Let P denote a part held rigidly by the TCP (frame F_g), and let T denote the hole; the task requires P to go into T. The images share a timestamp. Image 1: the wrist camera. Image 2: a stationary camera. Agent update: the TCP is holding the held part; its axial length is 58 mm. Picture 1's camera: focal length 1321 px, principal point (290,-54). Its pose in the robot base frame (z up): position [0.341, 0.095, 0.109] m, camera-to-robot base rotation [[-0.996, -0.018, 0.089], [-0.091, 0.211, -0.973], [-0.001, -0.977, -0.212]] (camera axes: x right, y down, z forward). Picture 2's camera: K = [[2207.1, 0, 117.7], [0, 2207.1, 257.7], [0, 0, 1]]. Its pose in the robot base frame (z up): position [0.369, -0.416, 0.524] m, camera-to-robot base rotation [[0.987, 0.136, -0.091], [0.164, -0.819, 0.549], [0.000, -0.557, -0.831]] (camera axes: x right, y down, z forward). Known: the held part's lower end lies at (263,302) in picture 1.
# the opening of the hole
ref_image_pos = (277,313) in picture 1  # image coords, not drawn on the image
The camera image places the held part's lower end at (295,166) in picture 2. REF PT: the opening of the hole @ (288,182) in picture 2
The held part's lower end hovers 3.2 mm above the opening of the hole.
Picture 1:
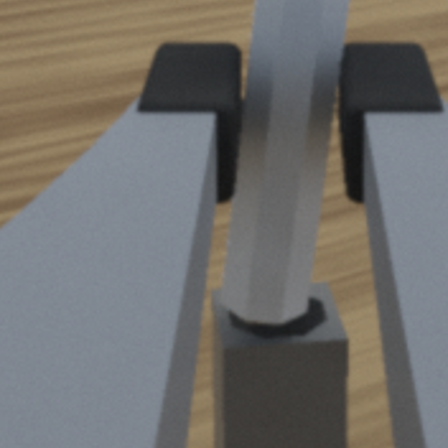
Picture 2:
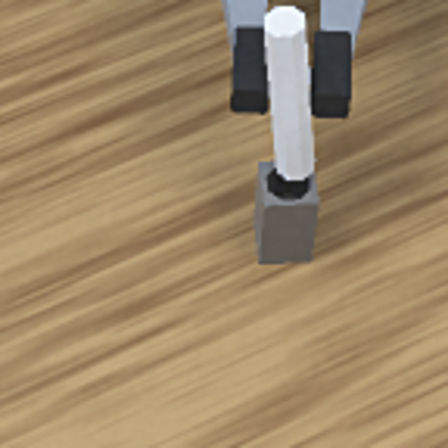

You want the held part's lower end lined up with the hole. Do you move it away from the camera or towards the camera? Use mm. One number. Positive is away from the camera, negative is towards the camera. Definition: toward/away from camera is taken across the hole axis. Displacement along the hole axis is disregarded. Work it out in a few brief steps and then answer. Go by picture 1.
Picture 1: tip at (263,302), hole at (277,313)
Picture 2: tip at (295,166), hole at (288,182)
Let g be the gap along the axis, d the offset away from picture 1's camera, and s the offset to the right in picture 1
s ≈ -1.7 mm
In picture 1 it looks 1.3 mm out along the axis: 0.89 g + 0.47 d = 1.3
In picture 2 it looks 4.5 mm out along the axis: 0.59 g - 0.81 d - 0.06 s = 4.5
Solving: g = 3.1 mm, d = -3.2 mm
Answer: 3.2

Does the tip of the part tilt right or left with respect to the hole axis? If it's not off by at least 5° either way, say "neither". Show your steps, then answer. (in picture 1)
Tip at (263,302)
30 mm back along its center line: (292,75)
If it were straight, that would be at (261,67)
The difference has a component of 30.2 px right
At about 8.56 px/mm, that's 30.2 / 8.56 = 3.5 mm
Its rear end leans asin(3.5 / 30) = 7° that way, so its tip points left
Answer: Left

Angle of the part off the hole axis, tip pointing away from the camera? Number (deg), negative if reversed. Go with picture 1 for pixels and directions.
4
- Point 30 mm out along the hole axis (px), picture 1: (276,84)
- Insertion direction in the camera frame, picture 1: [0.00, 0.98, 0.21]
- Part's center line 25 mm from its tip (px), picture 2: (291,105)
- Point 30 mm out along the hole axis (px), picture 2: (295,115)
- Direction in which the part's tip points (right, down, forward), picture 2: [0.11, 0.62, 0.78]
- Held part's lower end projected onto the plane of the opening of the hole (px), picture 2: (295,173)
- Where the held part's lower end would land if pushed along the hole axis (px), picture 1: (263,325)
